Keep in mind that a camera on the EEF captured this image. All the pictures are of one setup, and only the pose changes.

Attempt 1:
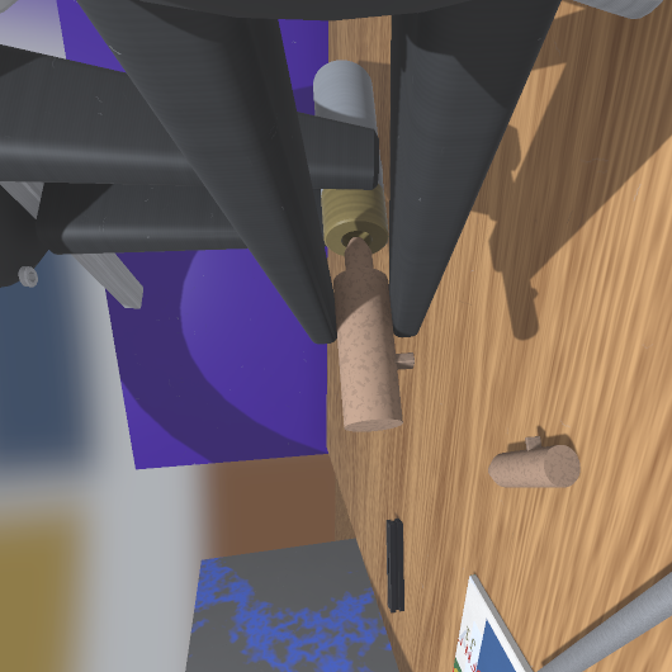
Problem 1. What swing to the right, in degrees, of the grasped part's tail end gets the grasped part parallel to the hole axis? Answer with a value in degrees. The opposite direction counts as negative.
0
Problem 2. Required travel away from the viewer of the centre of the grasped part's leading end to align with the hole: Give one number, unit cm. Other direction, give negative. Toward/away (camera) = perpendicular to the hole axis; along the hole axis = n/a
0.00
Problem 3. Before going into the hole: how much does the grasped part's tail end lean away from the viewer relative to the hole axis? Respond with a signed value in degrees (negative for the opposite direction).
0
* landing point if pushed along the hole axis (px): x=356, y=240

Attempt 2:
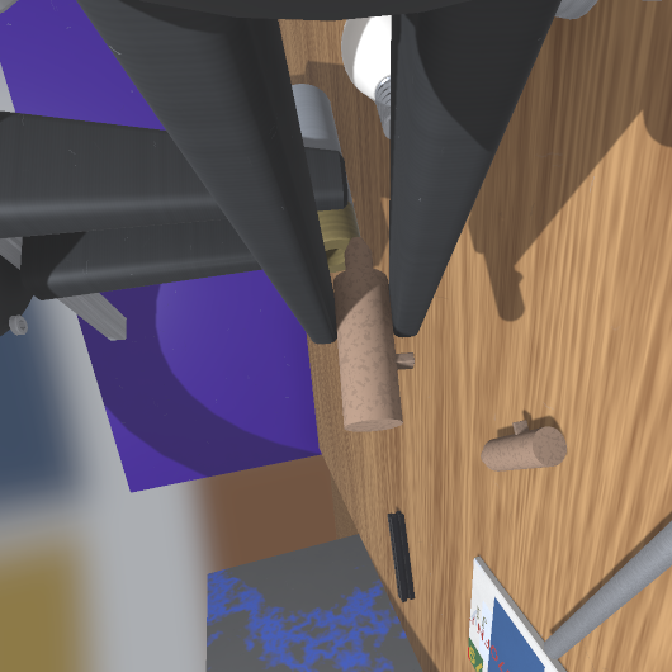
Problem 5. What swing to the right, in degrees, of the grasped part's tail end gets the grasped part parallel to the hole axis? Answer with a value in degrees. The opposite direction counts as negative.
7
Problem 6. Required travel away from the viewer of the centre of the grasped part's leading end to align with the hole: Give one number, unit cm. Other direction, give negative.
0.57
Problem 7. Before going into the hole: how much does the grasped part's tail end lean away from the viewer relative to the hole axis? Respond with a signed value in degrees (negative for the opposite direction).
-1
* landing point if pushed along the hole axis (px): x=356, y=239

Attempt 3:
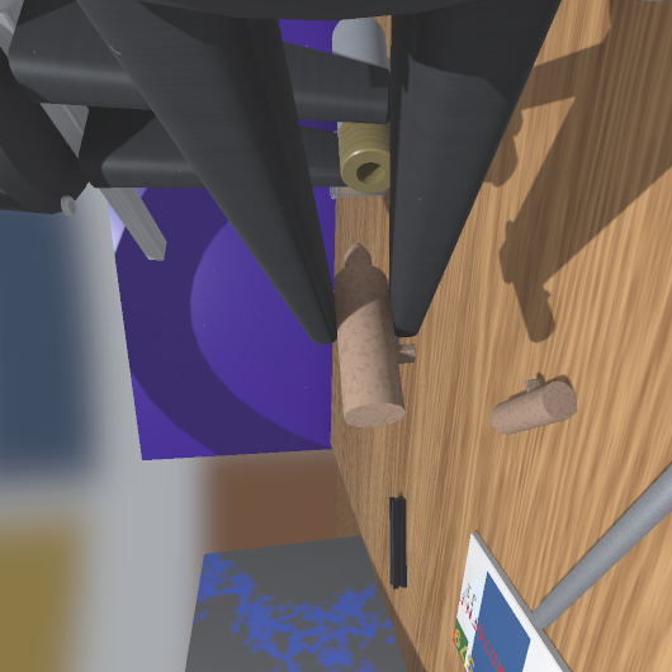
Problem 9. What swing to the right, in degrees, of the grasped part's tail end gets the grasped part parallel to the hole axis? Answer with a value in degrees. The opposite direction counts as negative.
-2
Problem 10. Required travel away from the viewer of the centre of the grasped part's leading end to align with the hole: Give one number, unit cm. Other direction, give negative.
0.07
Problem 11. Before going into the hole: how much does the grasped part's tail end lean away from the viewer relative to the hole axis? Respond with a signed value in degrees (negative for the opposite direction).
-9
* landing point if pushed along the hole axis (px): x=351, y=172

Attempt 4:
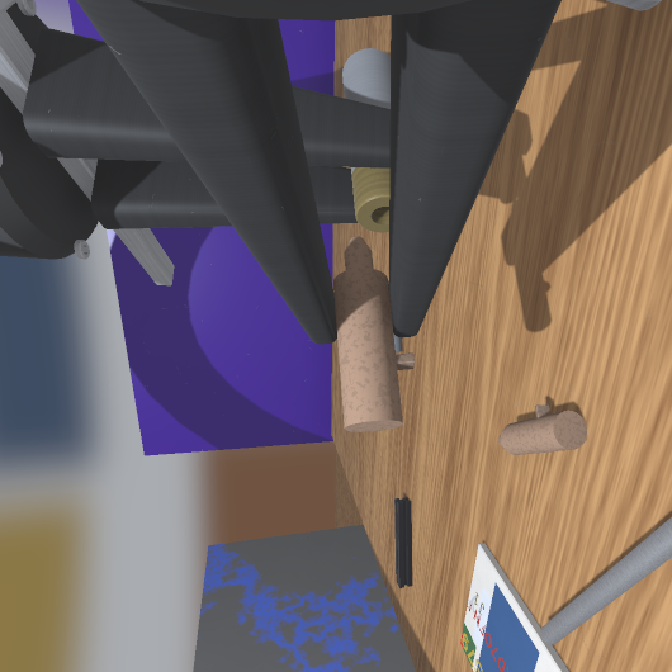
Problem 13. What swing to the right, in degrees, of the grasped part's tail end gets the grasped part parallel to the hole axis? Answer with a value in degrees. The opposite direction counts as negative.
0
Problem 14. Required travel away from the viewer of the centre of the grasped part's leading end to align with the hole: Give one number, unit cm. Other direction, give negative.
0.75
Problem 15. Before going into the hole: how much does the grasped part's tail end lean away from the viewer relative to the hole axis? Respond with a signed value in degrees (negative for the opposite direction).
0
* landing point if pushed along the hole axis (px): x=353, y=199

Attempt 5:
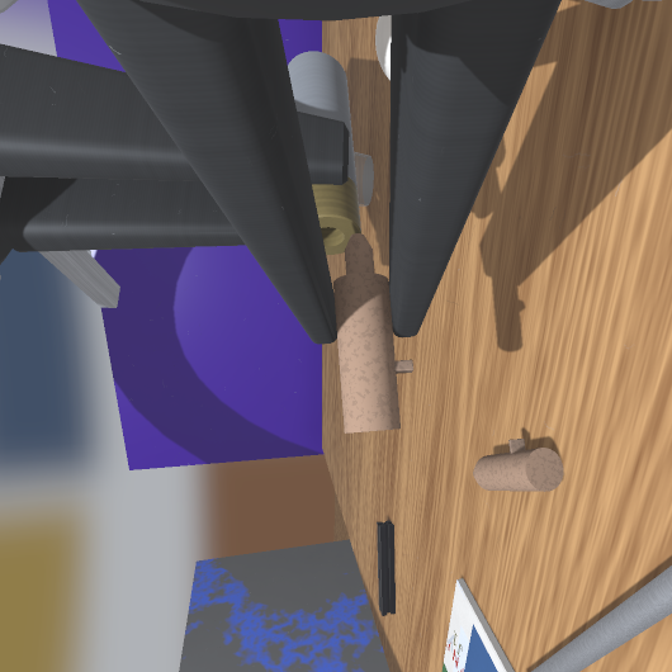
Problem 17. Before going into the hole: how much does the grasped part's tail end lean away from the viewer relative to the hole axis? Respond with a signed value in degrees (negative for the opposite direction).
11
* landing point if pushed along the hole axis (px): x=357, y=234

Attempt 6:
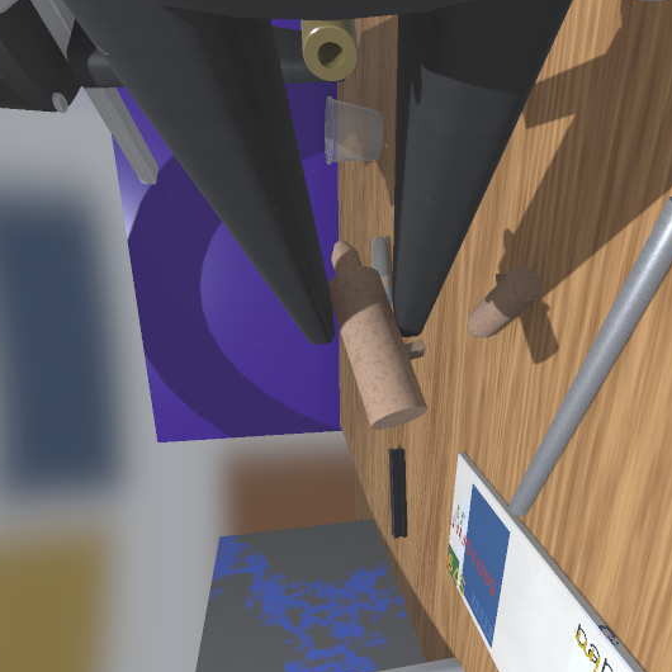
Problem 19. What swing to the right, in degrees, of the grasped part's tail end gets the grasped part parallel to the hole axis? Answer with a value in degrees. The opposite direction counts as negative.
-12
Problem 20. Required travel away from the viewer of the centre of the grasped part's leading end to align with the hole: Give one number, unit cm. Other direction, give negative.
0.11
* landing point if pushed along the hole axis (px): x=325, y=52

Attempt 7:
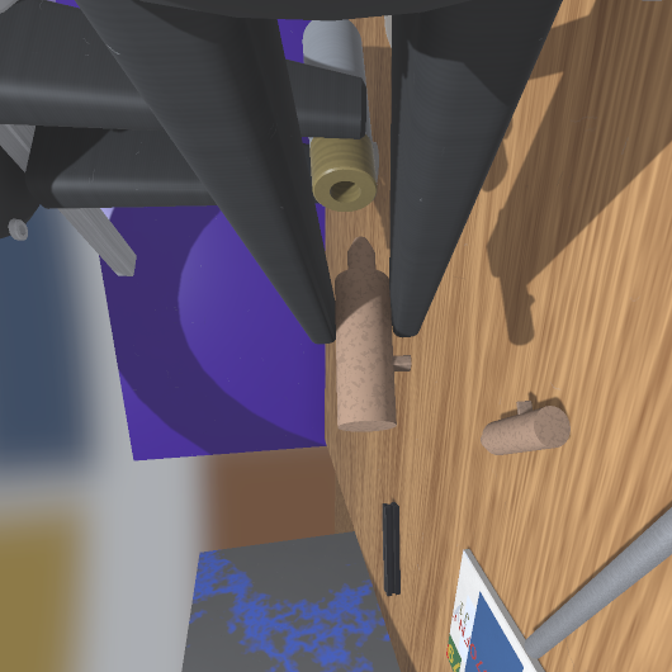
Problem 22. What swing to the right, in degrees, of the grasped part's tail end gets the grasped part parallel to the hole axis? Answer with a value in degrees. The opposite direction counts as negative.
3
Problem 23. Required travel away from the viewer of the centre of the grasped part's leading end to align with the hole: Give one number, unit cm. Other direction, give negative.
-0.21
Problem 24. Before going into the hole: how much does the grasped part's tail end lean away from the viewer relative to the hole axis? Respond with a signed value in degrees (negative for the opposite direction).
0
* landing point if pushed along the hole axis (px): x=356, y=197

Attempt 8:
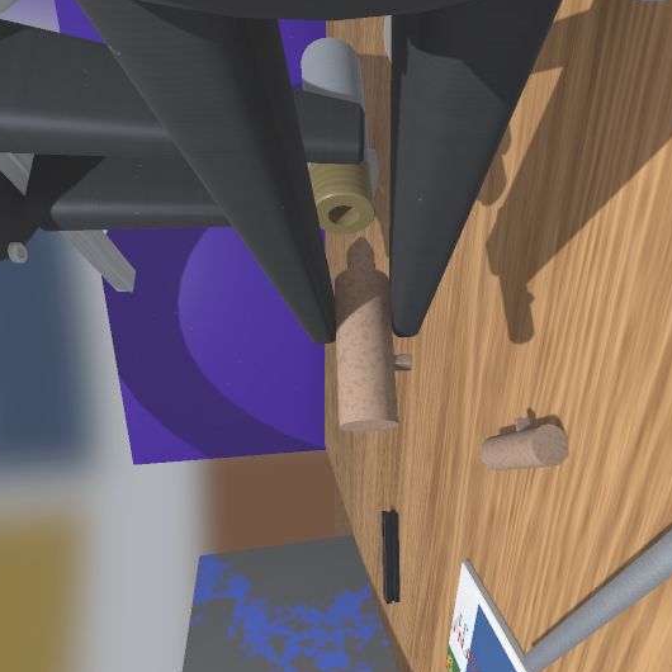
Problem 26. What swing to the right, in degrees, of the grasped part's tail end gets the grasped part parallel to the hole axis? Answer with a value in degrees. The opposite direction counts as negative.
2
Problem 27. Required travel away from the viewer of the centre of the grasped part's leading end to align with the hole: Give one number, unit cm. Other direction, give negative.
-0.06
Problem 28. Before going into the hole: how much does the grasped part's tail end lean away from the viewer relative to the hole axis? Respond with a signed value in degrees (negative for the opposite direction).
0
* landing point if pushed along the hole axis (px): x=357, y=216
